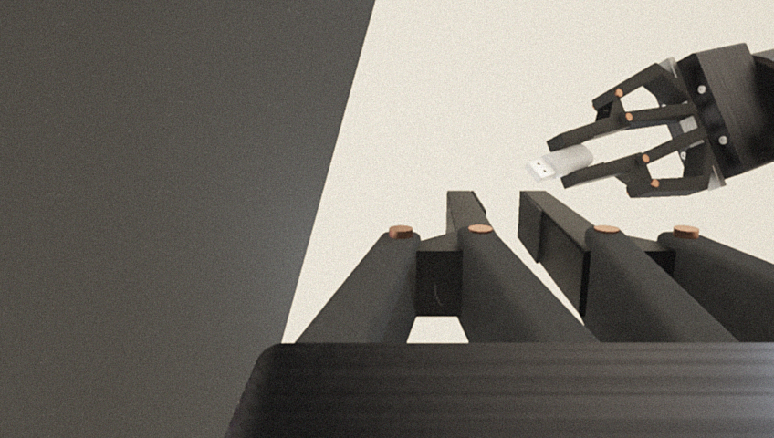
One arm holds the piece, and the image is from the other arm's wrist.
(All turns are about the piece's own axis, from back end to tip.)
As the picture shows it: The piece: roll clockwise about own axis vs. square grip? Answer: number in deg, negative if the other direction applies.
-24
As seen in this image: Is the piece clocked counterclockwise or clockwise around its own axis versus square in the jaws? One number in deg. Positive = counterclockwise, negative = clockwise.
24
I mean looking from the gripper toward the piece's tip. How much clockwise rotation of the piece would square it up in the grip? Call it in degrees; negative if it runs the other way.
-24
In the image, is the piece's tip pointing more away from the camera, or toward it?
toward
